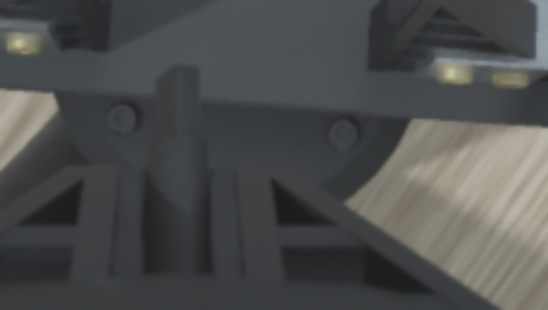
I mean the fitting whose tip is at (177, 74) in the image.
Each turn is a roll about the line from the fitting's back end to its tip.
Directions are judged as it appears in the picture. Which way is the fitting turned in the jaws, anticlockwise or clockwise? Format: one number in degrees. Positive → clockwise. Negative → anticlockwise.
26.7
